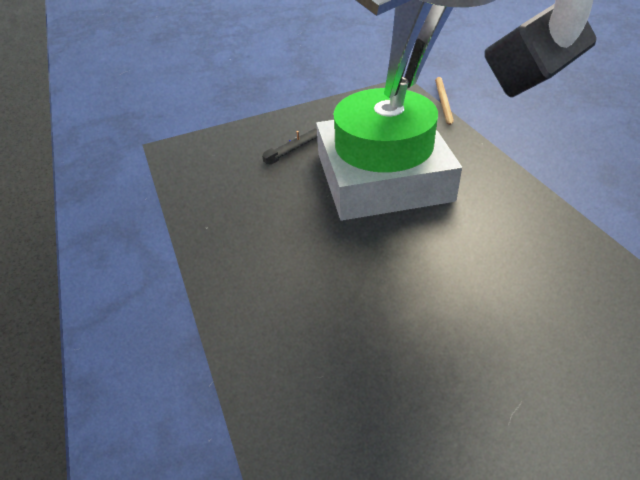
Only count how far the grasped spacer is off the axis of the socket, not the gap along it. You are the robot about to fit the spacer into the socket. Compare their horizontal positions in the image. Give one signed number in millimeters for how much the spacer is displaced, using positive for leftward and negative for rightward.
-4 mm
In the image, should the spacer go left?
Yes
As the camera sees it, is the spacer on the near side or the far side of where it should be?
the far side
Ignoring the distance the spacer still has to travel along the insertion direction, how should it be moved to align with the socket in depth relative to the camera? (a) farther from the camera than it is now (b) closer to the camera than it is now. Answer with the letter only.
b
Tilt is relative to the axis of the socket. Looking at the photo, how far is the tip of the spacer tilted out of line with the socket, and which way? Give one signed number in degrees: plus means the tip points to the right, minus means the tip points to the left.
-8°
